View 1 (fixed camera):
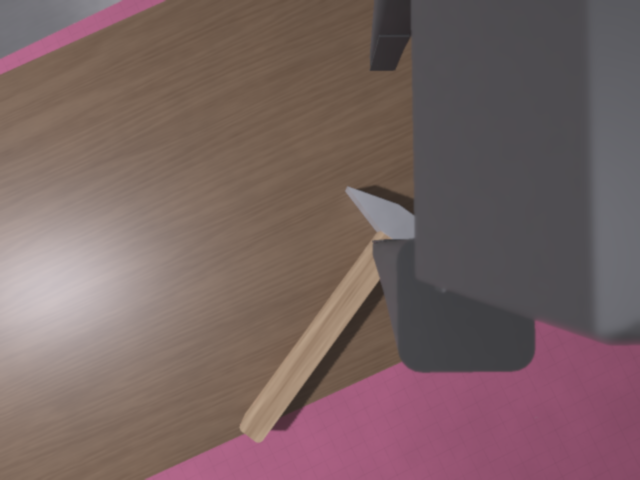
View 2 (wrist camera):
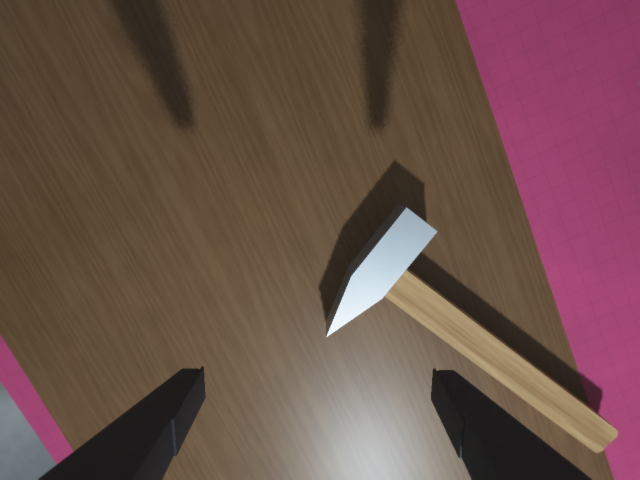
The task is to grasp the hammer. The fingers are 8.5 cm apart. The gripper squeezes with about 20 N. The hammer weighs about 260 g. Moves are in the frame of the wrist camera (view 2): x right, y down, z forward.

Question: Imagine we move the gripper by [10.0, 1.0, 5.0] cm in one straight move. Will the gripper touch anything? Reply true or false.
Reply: false
